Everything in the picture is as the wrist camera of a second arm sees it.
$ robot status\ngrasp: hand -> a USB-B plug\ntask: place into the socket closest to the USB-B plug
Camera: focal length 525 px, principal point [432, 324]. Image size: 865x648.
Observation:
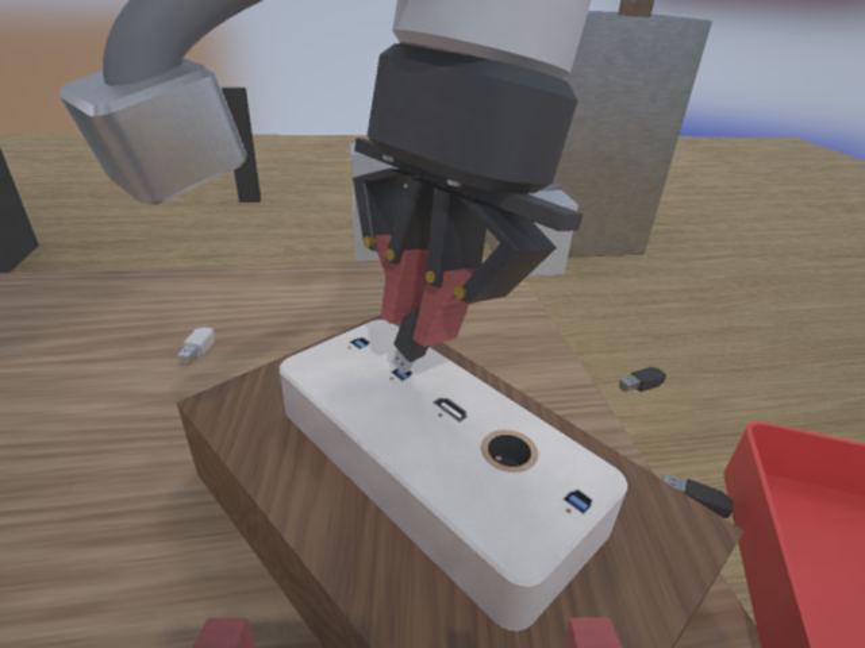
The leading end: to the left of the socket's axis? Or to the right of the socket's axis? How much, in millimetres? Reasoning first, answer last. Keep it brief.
Leading end at [403, 365], socket at [402, 373]
Gap along the axis ≈ 5.2 mm
Pushed straight in, it lands at [402, 373]
Its miss has a component of 0.4 px right
Scale that way ≈ 2.12 px/mm
Offset = 0.4 / 2.12 = 0.2 mm
=> Right, 0.2 mm

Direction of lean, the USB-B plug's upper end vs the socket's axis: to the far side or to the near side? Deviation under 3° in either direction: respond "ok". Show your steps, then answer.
Leading end at [403, 365]
10 mm back along its center line: [408, 352]
If it were straight, that would be at [403, 347]
The difference has a component of 3.5 px to the near side
At about 1.29 px/mm, that's 3.5 / 1.29 = 2.7 mm
Its upper end leans asin(2.7 / 10) = 16° that way, so its leading end points to the far side
=> Near side

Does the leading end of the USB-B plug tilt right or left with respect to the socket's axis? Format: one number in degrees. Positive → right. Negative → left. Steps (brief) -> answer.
Leading end at [403, 365]
10 mm back along its center line: [408, 352]
If it were straight, that would be at [403, 347]
The difference has a component of 4.9 px right
At about 2.2 px/mm, that's 4.9 / 2.2 = 2.2 mm
Its upper end leans asin(2.2 / 10) = 13° that way, so its leading end points left
=> -13
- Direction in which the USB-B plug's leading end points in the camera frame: [-0.27, 0.63, 0.72]
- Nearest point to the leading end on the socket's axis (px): [402, 364]
